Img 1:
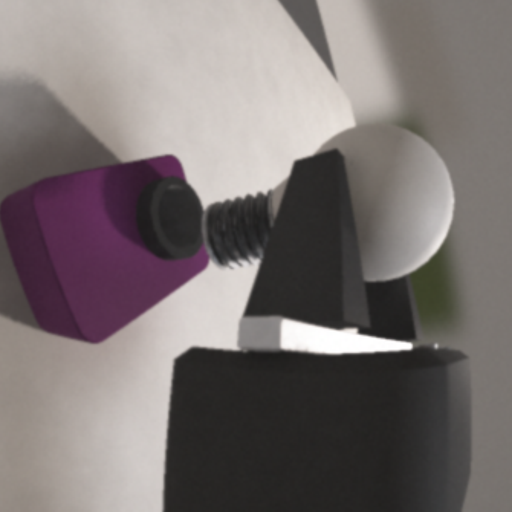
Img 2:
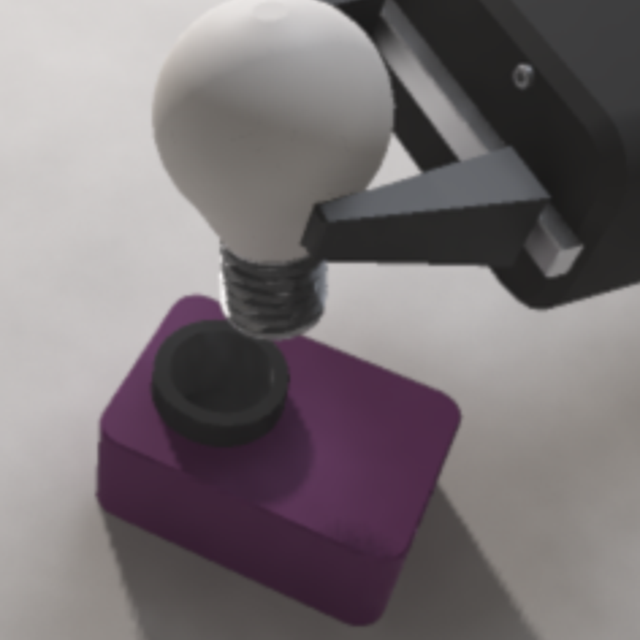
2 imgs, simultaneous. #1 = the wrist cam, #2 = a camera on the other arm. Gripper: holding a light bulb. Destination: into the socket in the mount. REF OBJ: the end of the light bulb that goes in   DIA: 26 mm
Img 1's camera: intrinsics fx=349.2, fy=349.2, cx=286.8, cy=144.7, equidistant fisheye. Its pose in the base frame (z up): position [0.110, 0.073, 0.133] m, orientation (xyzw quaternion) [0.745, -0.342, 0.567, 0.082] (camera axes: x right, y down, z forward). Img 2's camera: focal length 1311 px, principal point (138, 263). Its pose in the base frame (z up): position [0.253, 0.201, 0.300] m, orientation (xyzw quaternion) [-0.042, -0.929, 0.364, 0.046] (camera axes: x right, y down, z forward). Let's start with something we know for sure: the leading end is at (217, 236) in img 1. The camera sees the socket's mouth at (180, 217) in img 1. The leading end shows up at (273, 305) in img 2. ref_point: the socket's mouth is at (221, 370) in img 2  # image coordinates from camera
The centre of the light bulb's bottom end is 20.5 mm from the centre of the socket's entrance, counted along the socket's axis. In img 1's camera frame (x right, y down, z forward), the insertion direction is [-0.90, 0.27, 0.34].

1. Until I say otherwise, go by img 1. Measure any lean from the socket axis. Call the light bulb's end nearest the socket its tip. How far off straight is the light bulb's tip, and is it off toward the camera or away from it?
9°, toward the camera
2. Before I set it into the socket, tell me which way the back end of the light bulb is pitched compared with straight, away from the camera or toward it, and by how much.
Away from the camera by 9°
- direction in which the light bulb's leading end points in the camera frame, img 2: [0.08, 0.74, 0.66]
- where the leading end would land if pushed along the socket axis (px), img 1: (176, 243)
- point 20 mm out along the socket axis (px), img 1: (219, 208)
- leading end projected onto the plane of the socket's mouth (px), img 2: (263, 358)
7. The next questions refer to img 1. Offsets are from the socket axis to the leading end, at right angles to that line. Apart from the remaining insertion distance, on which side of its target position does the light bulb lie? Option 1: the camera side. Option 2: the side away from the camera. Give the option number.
1
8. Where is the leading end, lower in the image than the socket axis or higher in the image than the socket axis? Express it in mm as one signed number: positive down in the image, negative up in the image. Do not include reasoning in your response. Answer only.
10.2
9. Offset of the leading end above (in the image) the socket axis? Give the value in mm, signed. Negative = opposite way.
-10.2
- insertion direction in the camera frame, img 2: [-0.06, 0.68, 0.73]
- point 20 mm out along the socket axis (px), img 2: (230, 319)
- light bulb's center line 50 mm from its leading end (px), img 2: (271, 141)
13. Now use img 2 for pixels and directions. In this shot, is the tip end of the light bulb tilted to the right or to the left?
It's tilted to the right.
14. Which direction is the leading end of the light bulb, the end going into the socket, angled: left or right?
right
